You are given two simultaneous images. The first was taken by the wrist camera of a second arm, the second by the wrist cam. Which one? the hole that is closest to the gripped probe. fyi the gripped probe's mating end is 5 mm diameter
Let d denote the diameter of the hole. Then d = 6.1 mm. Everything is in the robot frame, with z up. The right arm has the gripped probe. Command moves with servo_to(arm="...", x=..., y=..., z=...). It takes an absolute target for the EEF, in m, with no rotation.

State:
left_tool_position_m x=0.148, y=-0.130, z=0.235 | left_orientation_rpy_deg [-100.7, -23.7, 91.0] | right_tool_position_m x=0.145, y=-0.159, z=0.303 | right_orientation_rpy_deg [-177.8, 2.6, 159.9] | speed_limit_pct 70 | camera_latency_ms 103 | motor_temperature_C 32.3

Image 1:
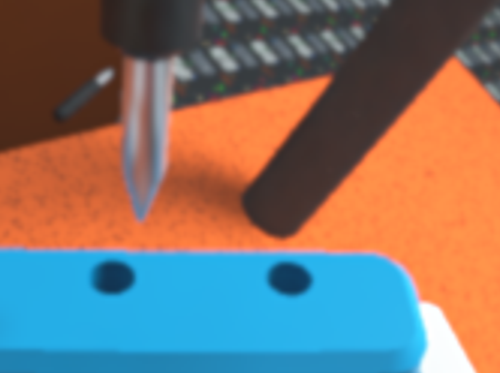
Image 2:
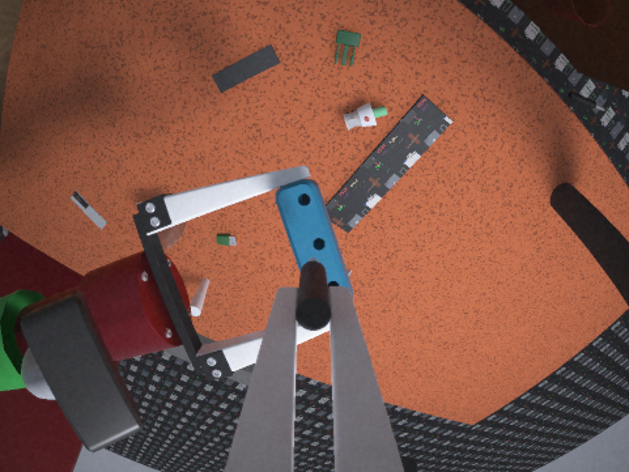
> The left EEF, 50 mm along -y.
servo_to(arm="left", x=0.148, y=-0.180, z=0.235)
